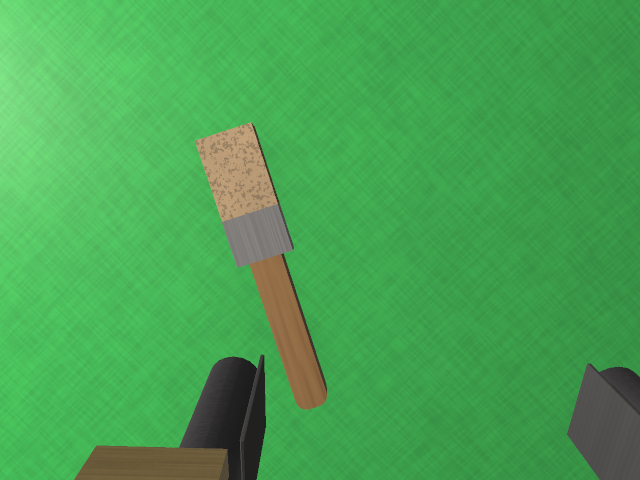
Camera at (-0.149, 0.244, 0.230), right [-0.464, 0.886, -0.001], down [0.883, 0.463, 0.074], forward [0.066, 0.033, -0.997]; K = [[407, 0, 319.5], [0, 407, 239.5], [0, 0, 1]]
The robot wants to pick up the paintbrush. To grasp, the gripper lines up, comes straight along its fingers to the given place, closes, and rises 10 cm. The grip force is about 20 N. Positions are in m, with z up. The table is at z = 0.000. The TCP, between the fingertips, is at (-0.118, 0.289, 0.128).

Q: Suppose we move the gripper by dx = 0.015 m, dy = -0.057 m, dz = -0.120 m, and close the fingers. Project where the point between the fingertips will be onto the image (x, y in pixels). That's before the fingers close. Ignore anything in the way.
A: (263, 273)

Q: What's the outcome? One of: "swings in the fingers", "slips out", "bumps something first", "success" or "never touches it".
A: success
